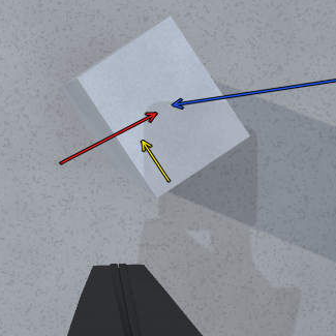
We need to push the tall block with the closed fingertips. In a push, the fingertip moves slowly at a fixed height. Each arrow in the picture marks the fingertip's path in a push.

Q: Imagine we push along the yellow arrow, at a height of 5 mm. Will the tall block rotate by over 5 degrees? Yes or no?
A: No

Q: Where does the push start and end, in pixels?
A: From (168, 180) to (142, 141)
